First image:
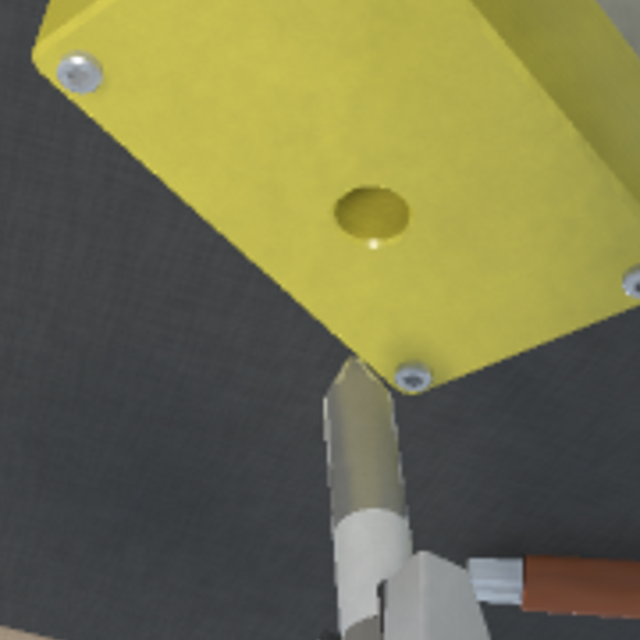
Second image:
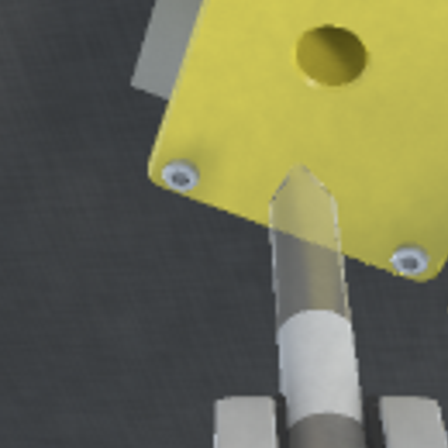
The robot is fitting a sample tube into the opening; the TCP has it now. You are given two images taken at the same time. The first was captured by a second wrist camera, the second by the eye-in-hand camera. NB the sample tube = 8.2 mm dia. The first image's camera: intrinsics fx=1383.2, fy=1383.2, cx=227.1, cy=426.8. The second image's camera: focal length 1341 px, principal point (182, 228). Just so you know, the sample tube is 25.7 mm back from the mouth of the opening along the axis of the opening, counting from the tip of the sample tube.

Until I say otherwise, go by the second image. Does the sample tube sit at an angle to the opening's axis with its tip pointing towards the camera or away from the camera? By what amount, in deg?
away, 2 degrees

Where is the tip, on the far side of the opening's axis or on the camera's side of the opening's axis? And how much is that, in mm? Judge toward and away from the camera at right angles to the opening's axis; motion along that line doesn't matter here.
camera's side, 0.5 mm

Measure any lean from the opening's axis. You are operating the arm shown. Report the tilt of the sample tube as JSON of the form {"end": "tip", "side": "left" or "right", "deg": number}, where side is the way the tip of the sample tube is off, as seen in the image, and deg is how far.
{"end": "tip", "side": "left", "deg": 14}
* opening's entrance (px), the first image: (371, 217)
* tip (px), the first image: (353, 364)
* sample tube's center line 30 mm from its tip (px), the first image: (372, 542)
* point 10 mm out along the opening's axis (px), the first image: (366, 272)
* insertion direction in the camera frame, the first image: [0.13, -0.80, 0.59]
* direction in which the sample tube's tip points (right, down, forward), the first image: [0.00, -0.67, 0.74]
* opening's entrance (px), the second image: (330, 59)
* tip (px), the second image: (298, 169)
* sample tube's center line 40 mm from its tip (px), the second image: (322, 411)
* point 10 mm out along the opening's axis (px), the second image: (318, 100)
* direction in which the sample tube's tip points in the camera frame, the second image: [0.00, -0.67, 0.74]
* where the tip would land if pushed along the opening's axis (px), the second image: (330, 56)
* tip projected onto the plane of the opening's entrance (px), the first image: (368, 216)

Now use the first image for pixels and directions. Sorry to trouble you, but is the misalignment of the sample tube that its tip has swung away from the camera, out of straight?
Yes
